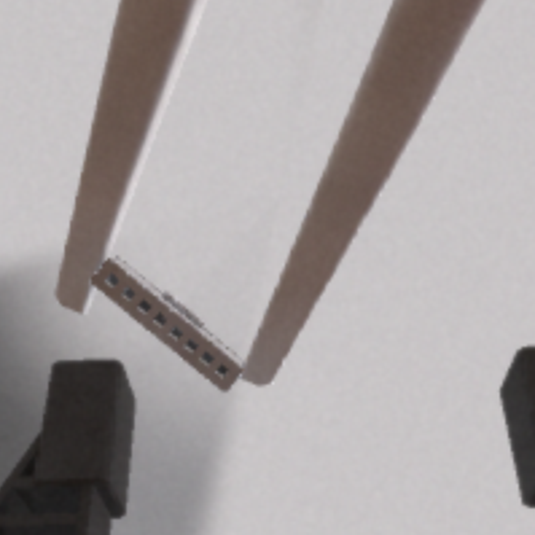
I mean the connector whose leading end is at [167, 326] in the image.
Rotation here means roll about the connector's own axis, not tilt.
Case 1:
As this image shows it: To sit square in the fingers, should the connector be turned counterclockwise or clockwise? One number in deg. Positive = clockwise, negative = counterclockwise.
-18
